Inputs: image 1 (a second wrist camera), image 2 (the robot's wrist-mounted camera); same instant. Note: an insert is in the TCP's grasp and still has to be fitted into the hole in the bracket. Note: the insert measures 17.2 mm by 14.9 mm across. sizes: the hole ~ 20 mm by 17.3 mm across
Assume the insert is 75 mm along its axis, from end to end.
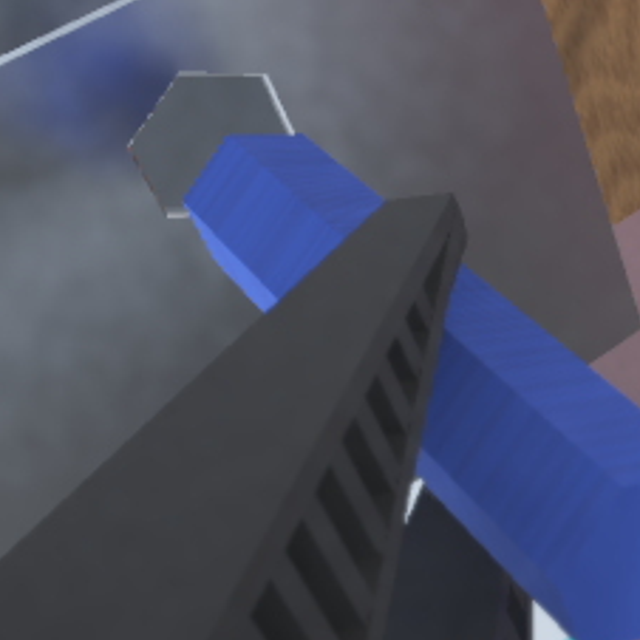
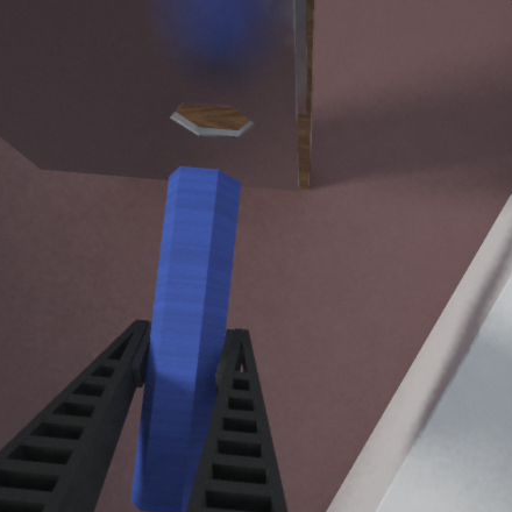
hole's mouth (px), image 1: [216, 146]
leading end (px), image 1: [258, 197]
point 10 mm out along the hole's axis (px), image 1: [249, 176]
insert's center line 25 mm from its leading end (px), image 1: [357, 289]
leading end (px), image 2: [205, 179]
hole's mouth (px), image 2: [212, 121]
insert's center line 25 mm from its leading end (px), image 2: [193, 283]
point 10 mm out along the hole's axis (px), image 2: [208, 161]
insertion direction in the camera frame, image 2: [0.09, -0.99, 0.11]
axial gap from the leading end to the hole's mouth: 14.9 mm
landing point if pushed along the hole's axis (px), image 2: [212, 119]
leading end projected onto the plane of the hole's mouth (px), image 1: [208, 150]
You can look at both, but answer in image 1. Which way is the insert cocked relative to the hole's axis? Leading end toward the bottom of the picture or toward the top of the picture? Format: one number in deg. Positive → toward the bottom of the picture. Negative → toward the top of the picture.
0
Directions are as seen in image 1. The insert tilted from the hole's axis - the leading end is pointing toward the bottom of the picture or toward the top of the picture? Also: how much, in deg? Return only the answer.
0°
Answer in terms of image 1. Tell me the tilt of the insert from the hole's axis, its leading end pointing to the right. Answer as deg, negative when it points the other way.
0
